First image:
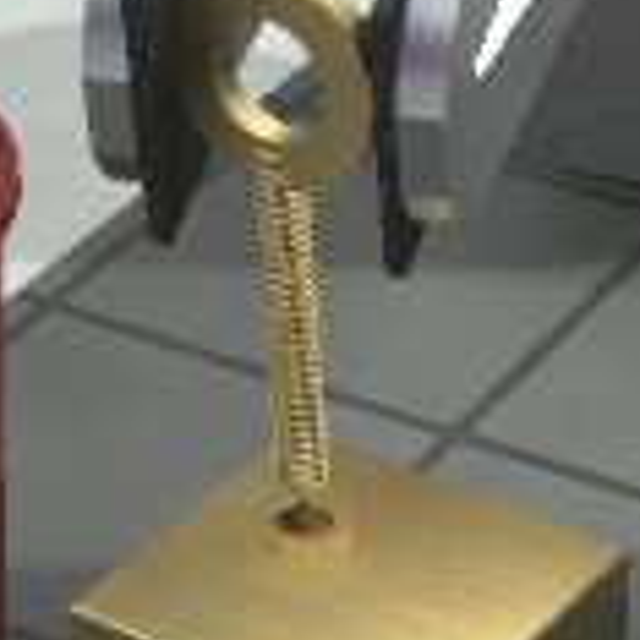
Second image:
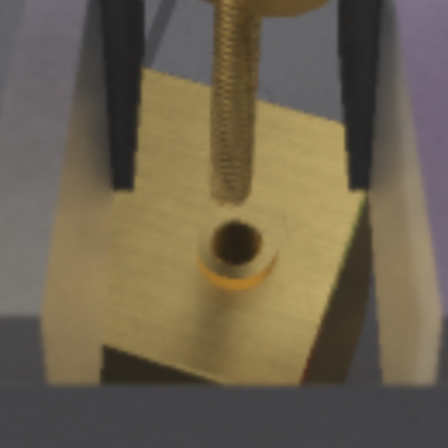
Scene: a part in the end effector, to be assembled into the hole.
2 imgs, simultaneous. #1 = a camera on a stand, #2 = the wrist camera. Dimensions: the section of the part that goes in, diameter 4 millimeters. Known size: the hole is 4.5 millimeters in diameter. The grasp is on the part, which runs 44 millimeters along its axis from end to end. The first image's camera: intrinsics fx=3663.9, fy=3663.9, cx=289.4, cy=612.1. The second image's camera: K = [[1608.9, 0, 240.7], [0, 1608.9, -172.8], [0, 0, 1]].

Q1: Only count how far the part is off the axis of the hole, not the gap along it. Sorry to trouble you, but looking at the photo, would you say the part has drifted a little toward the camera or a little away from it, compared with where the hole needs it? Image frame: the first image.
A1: toward

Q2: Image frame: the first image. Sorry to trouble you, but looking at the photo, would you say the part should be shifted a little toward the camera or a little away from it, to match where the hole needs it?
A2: away

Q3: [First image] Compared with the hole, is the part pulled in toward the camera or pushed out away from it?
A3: Pulled in

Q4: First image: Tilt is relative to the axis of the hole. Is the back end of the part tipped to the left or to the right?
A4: left

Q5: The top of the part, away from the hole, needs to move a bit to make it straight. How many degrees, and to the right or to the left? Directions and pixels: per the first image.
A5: 2° to the right
